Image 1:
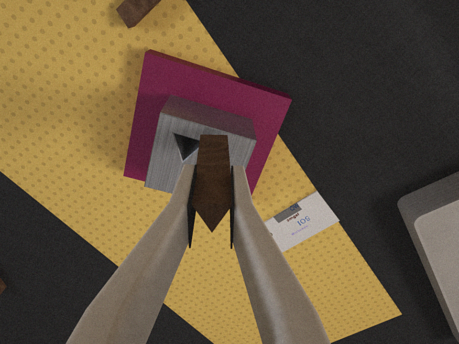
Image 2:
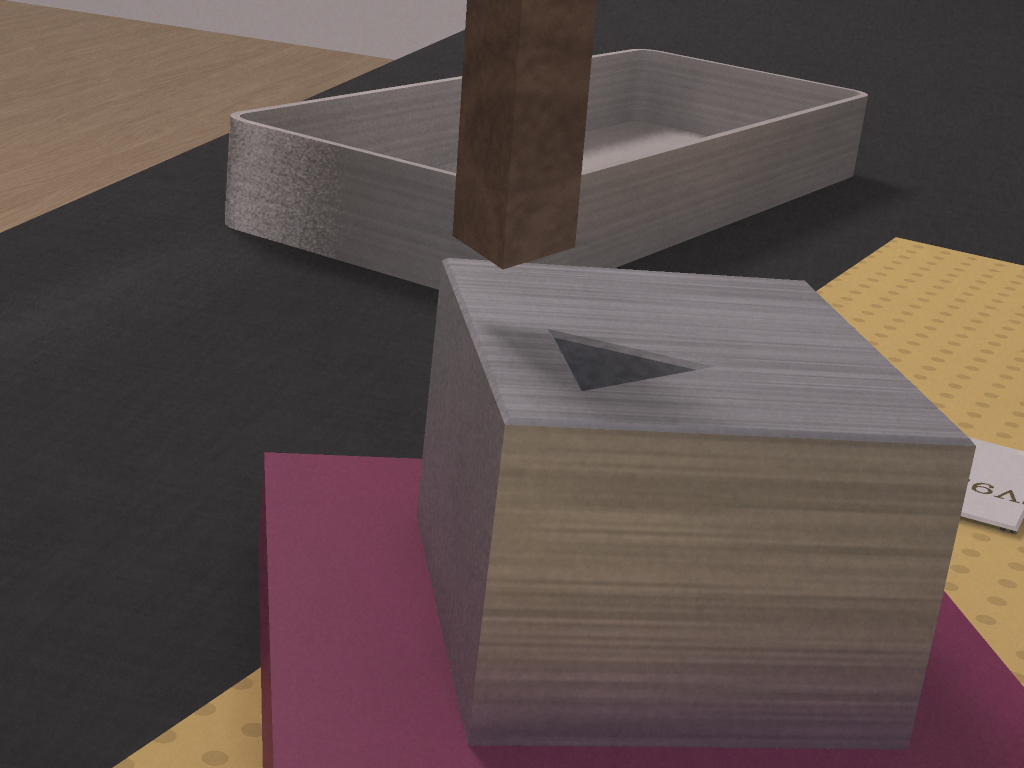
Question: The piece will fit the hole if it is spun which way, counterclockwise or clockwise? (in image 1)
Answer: clockwise

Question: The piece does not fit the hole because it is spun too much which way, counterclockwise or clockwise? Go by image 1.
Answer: counterclockwise

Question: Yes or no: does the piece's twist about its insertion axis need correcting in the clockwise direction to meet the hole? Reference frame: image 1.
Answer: Yes

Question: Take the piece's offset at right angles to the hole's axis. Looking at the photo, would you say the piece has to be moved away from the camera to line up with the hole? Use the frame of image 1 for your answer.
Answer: Yes

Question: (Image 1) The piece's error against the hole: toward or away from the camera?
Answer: Toward

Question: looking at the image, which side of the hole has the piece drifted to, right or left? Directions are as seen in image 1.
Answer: right

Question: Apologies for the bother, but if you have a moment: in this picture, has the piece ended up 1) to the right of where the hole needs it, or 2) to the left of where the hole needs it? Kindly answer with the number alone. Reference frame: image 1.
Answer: 1

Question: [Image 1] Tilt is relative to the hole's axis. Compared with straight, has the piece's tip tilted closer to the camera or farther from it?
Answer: Farther from the camera.
